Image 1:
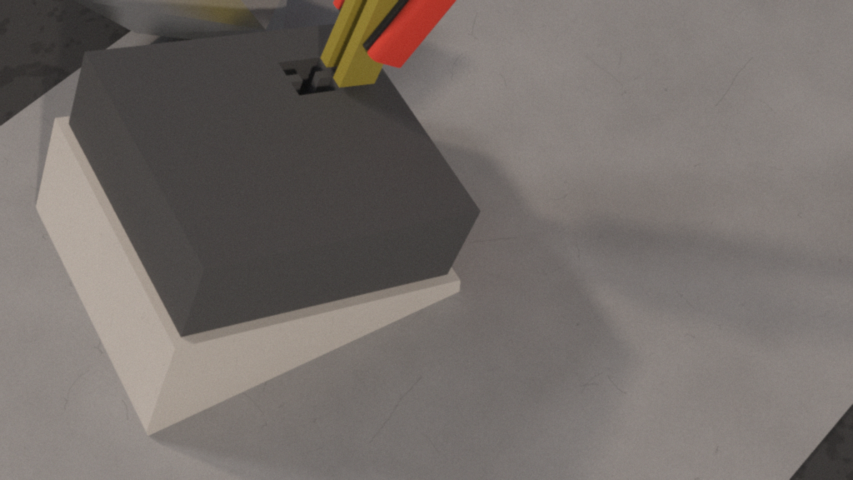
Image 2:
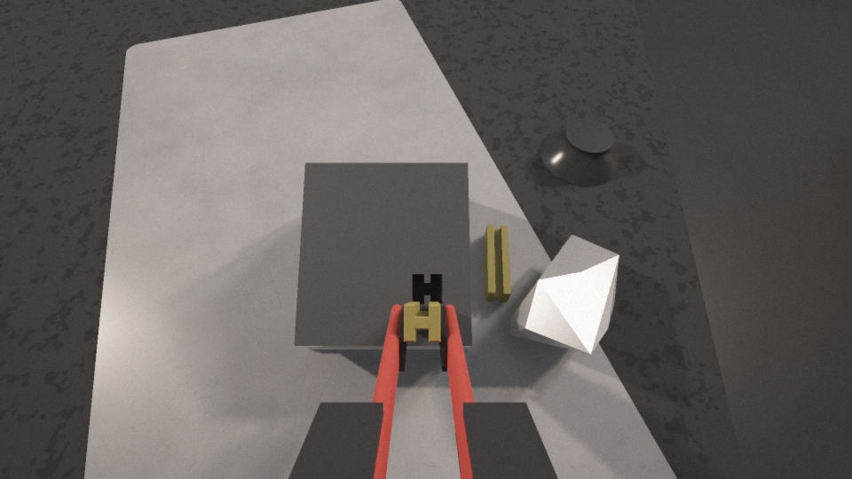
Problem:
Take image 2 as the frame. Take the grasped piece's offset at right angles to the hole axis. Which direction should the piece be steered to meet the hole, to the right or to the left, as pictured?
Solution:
It should be steered to the right.
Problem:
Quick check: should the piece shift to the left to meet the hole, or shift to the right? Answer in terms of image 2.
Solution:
It should shift to the right.
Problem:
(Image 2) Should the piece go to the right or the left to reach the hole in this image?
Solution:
The right
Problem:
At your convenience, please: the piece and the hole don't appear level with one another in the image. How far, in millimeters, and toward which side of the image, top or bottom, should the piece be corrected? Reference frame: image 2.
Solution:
Toward the top, 12.0 mm
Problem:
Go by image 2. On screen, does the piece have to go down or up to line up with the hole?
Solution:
Up
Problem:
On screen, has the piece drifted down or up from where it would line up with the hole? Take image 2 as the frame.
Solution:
Down
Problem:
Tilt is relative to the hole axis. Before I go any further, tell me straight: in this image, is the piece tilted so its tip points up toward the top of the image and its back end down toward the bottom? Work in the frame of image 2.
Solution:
Yes
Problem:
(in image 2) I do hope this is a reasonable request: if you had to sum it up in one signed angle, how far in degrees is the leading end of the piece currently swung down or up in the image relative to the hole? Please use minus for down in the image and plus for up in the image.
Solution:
+2°
